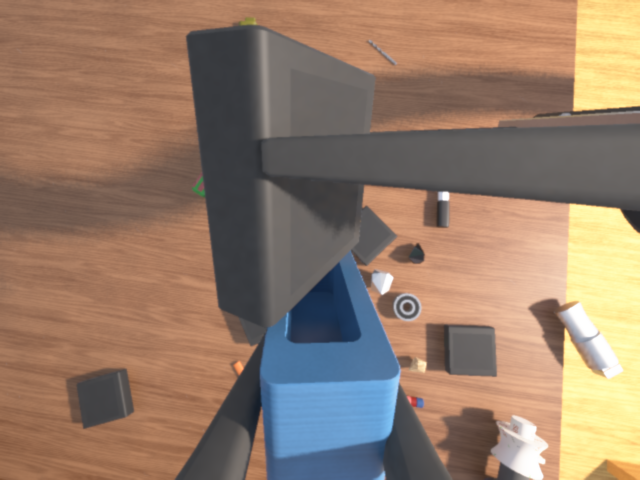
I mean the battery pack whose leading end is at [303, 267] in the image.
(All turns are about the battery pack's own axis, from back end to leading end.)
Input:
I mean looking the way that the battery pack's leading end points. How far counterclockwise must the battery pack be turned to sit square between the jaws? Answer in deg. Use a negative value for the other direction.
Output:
+31
